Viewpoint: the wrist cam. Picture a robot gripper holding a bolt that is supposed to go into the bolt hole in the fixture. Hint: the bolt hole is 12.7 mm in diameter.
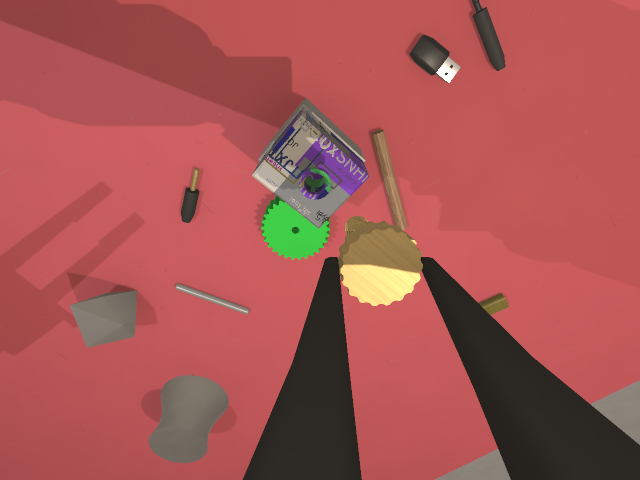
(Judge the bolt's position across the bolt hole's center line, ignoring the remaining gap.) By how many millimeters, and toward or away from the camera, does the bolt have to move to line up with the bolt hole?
9.4 mm toward the camera.
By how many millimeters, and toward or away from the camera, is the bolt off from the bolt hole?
9.4 mm away from the camera.
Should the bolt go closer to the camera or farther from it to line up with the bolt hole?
Closer
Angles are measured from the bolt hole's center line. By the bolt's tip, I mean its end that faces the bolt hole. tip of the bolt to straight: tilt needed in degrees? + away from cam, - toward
-9°
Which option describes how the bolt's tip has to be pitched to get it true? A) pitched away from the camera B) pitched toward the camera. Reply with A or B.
B
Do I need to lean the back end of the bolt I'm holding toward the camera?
No.
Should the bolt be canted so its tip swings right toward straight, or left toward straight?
Right
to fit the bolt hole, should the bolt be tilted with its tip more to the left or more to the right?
right
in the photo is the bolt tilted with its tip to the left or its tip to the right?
left
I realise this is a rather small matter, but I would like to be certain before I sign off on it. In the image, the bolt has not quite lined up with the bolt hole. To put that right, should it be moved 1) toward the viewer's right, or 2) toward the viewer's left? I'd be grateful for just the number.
2
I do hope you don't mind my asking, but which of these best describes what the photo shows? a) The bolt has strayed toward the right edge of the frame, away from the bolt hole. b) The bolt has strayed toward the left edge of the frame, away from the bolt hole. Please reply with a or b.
a
